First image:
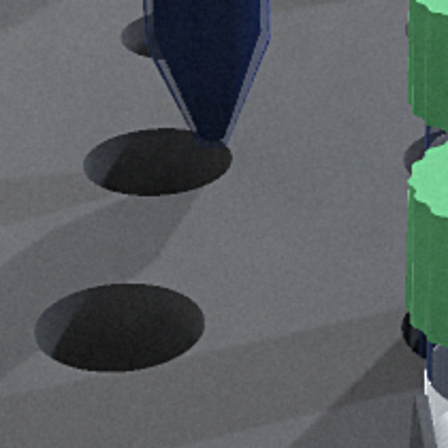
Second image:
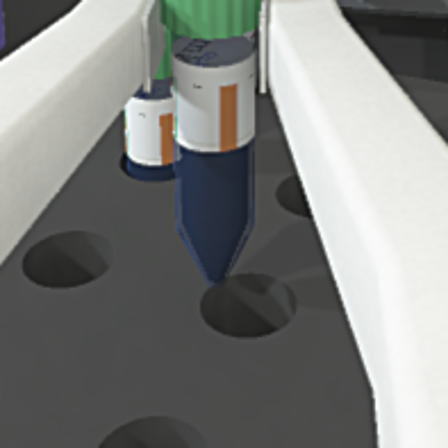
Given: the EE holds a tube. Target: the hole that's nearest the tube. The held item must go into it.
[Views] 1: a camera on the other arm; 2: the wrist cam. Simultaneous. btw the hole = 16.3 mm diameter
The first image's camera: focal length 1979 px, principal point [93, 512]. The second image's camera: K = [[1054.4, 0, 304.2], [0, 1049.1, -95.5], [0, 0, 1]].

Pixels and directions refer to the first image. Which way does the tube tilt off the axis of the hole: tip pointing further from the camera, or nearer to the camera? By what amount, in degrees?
0 degrees
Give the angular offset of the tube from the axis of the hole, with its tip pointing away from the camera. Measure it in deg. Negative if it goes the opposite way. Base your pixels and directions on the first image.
0
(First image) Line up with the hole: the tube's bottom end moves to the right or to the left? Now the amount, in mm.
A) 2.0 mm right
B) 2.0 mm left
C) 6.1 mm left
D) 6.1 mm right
C
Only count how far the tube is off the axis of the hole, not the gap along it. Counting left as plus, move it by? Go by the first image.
6.1 mm
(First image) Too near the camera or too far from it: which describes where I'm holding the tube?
Too near the camera.
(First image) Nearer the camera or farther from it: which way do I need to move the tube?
Farther from it.
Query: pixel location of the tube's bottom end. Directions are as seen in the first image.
[212, 142]
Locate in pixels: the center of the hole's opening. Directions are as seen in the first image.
[157, 161]
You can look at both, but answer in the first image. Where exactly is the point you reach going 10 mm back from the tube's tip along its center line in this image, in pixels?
[208, 55]
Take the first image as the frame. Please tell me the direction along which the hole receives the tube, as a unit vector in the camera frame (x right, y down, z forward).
[0.07, 0.80, 0.59]
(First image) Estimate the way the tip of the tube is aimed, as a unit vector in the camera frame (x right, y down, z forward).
[0.08, 0.80, 0.59]
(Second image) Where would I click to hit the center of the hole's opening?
[248, 304]
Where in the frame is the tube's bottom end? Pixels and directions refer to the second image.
[216, 281]
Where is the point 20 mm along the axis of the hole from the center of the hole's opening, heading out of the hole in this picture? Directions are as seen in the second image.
[247, 201]
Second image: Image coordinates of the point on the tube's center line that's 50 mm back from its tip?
[212, 10]
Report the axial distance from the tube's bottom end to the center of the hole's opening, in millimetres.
2.5 mm
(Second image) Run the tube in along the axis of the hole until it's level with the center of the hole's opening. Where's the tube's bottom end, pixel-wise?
[216, 293]
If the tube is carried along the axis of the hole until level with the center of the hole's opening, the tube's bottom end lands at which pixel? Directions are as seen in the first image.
[213, 163]
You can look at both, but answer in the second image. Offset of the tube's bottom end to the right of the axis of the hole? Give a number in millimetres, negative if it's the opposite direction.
-5.4
